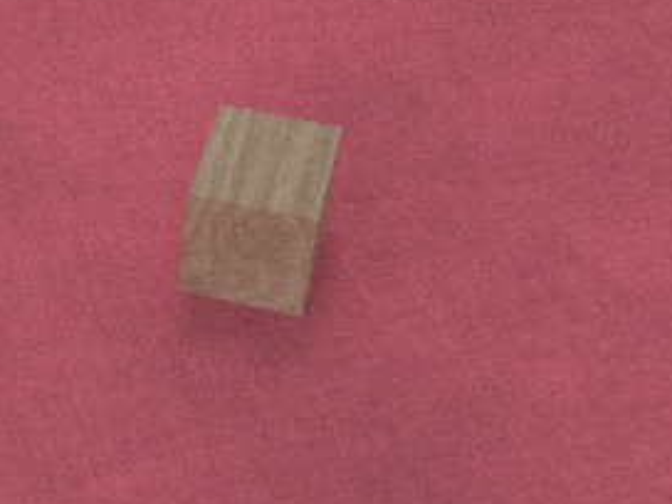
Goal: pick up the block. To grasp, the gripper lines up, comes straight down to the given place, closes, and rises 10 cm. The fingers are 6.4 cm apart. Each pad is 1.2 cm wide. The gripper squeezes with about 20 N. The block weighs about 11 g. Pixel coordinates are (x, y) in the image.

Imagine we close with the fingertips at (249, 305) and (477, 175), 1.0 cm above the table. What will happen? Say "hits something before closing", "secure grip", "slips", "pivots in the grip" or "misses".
slips
